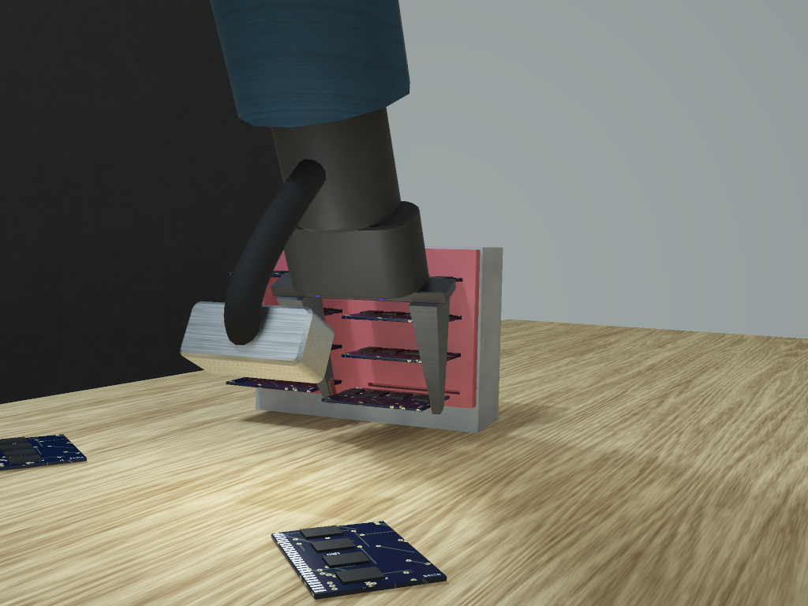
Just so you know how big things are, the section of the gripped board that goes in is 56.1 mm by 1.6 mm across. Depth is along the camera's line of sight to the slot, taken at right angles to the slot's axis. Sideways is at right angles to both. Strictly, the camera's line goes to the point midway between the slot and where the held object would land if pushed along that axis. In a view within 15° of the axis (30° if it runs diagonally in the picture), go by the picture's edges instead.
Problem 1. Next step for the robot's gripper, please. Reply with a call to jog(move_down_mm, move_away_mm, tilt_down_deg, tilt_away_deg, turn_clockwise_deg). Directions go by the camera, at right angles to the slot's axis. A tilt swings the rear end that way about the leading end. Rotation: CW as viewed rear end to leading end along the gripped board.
jog(0.0, 0.0, 0, 0, 0)
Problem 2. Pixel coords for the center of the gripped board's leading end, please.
[402, 392]
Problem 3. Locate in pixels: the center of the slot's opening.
[412, 388]
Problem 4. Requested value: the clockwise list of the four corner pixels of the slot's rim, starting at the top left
[368, 382], [459, 390], [459, 394], [368, 386]
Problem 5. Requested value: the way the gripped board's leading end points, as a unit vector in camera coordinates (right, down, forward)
[0.38, -0.05, 0.92]
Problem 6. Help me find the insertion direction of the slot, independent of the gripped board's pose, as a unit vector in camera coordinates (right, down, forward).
[0.38, -0.05, 0.92]
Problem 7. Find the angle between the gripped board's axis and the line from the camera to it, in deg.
24
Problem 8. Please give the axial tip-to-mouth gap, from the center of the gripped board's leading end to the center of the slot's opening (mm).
16
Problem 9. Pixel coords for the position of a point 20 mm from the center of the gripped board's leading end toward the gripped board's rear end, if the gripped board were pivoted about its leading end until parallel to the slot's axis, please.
[387, 398]
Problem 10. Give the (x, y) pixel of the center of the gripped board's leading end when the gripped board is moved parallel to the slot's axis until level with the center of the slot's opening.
[412, 388]
